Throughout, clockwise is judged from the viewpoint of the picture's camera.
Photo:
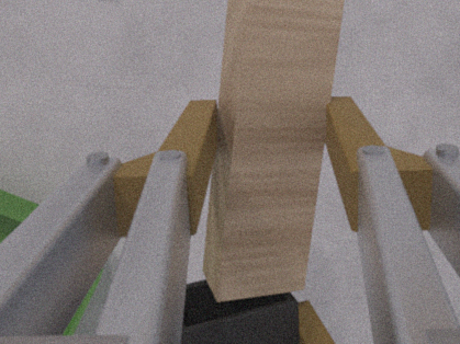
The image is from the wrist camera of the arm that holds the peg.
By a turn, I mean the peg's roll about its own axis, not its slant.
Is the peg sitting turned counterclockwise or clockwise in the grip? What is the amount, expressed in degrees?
Counterclockwise, 22°

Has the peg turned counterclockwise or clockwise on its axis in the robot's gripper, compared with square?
Counterclockwise
